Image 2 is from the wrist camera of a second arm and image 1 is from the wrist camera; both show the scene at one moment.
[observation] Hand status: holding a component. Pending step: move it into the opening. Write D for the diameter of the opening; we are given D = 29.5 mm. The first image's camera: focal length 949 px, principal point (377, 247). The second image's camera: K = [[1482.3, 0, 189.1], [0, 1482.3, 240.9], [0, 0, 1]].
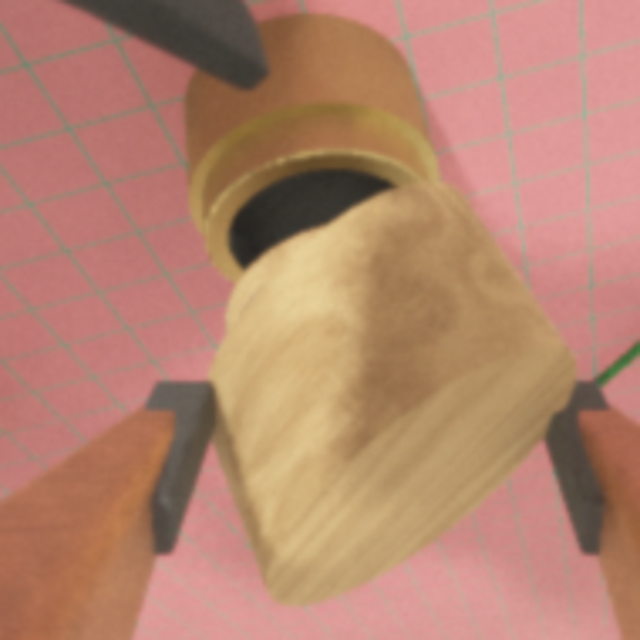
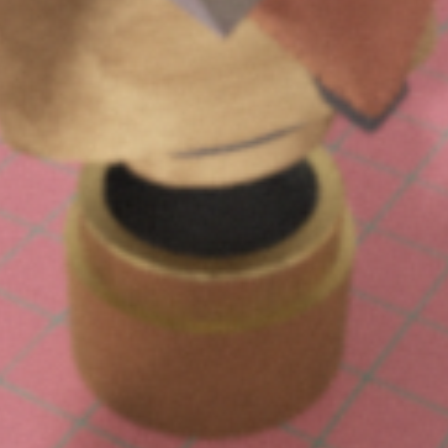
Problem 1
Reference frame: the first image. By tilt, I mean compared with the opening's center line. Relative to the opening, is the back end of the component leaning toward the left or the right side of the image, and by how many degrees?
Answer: Toward the right side, 15 degrees
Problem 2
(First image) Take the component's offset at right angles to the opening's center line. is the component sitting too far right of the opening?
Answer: no
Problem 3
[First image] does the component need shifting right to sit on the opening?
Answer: yes
